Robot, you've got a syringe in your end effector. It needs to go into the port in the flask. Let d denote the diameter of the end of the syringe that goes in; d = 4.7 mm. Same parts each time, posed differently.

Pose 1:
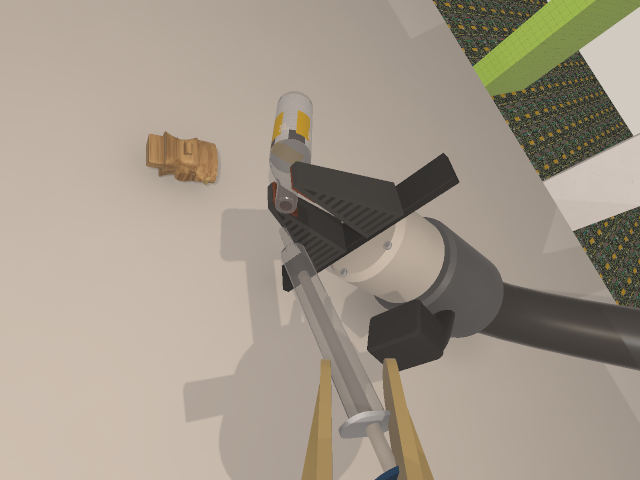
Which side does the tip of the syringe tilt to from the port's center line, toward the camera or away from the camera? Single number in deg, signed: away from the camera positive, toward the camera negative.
7
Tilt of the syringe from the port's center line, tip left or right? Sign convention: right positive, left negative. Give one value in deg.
-20
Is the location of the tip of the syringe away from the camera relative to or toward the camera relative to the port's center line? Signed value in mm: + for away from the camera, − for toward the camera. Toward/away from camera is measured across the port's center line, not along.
-5
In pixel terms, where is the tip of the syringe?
x=282, y=230
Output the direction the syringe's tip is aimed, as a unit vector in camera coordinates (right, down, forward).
[-0.35, -0.64, 0.69]
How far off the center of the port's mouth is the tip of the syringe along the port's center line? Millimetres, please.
22 mm

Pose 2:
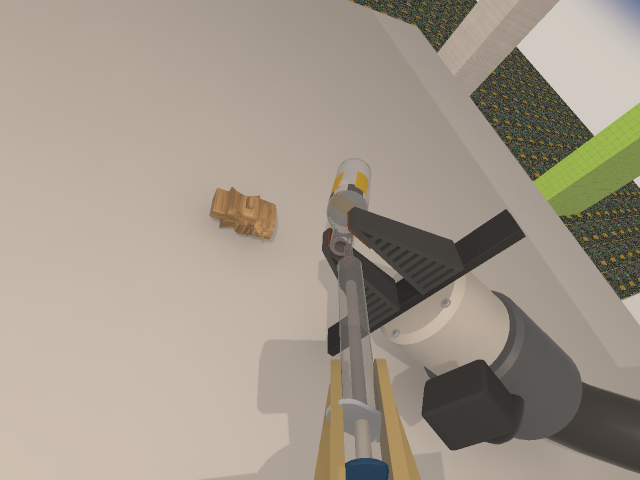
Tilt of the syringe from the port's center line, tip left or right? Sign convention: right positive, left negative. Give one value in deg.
-7
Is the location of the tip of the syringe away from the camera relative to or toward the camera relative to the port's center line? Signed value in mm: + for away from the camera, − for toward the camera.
-2
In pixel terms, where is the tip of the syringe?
x=348, y=247
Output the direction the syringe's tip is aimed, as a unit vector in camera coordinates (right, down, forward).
[0.02, -0.53, 0.85]
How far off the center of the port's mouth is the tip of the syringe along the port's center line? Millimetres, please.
2 mm

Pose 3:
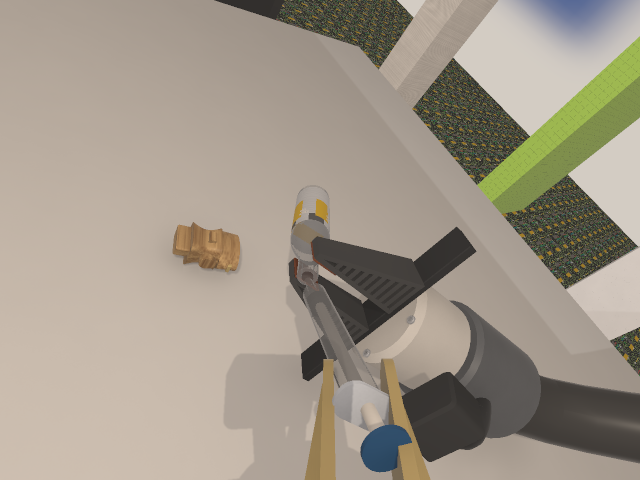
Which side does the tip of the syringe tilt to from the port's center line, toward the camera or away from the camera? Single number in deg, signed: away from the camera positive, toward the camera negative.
13
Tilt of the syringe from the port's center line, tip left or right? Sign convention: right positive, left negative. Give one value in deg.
-12
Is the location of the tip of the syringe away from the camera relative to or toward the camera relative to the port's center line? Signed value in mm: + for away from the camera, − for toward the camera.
0
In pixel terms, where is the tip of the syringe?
x=308, y=280
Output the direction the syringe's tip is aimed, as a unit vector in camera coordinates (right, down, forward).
[-0.21, -0.29, 0.93]
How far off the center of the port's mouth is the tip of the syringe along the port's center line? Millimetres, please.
4 mm
